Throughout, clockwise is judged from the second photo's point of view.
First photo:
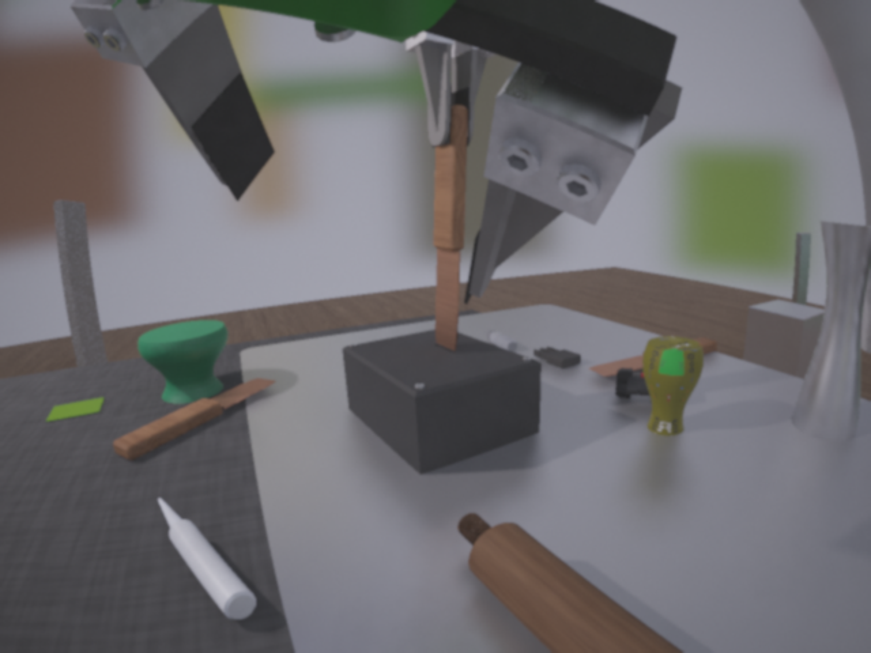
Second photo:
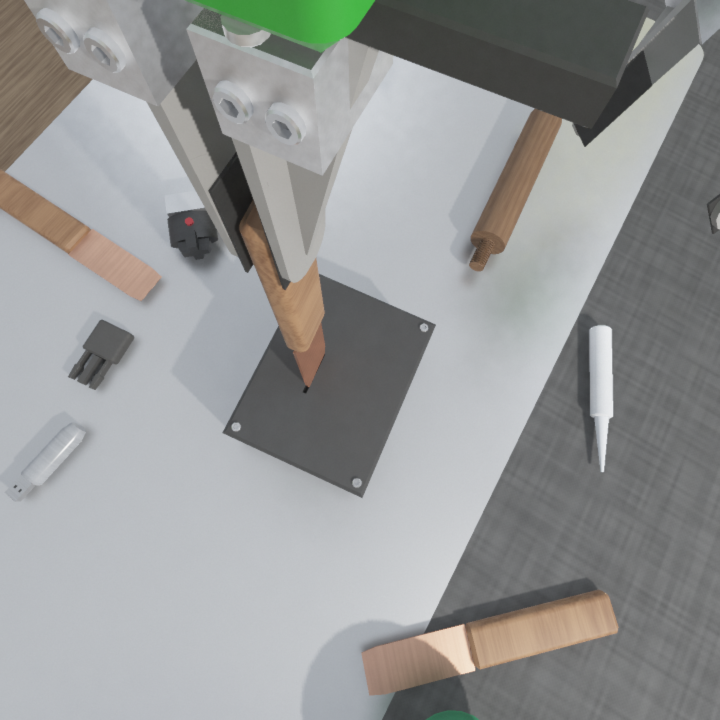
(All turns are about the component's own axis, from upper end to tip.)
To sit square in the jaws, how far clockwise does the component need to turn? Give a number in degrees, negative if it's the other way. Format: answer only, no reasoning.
5
